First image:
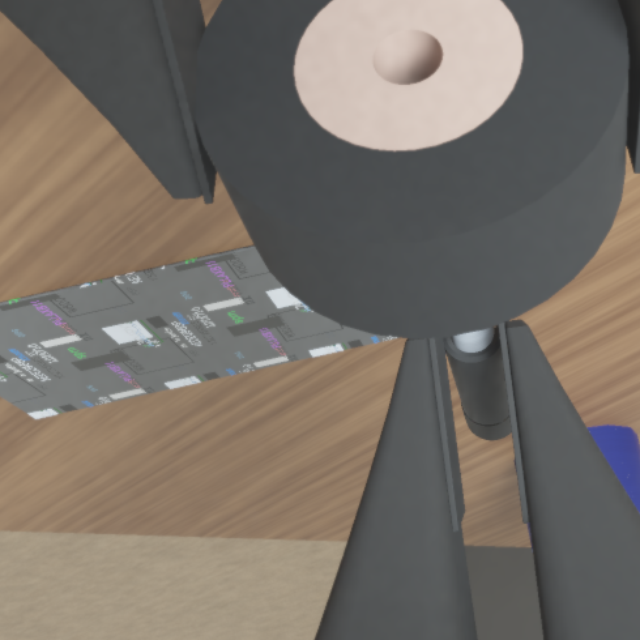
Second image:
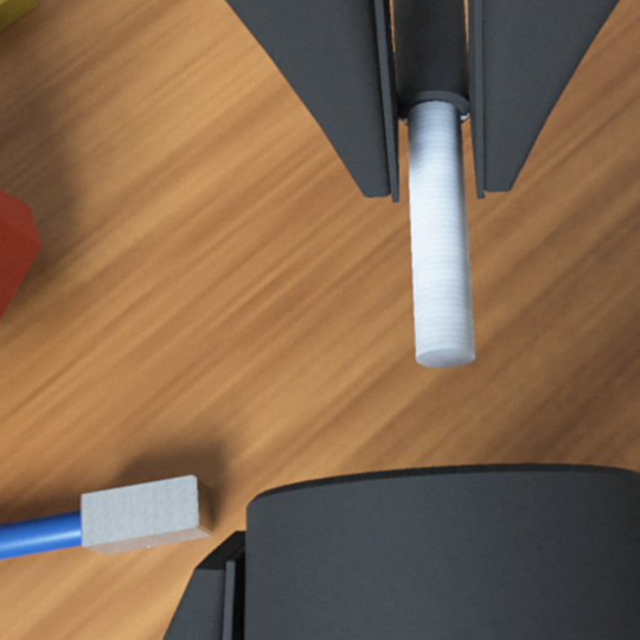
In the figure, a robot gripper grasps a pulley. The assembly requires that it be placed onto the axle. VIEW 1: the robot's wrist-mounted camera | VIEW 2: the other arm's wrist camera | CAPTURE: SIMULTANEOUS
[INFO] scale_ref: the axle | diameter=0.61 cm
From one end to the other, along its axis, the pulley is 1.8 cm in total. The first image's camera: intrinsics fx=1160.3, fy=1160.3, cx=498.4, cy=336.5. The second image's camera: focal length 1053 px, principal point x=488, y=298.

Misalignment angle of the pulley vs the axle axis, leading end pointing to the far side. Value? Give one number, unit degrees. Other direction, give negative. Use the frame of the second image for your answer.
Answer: -5
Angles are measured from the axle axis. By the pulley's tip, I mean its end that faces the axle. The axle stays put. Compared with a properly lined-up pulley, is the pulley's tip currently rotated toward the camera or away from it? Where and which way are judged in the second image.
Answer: The tip is rotated 5° toward the camera.
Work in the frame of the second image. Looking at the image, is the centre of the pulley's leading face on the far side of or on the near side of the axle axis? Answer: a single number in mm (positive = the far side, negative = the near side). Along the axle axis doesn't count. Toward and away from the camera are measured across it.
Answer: 0.0
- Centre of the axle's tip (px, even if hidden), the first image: x=448, y=234
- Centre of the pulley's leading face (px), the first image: x=433, y=173
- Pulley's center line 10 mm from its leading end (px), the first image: x=419, y=111
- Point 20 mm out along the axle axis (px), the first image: x=424, y=139
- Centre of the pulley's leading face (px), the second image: x=451, y=491
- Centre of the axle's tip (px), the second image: x=445, y=358
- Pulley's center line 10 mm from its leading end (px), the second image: x=456, y=597
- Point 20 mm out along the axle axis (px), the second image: x=455, y=557
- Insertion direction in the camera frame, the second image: [-0.06, -0.93, 0.37]
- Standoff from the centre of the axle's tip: 13.7 mm
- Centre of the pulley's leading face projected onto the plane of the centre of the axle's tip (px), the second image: x=445, y=358
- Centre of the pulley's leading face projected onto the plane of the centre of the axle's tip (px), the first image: x=448, y=234
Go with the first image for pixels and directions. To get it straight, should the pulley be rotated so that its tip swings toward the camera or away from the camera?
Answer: Away from the camera
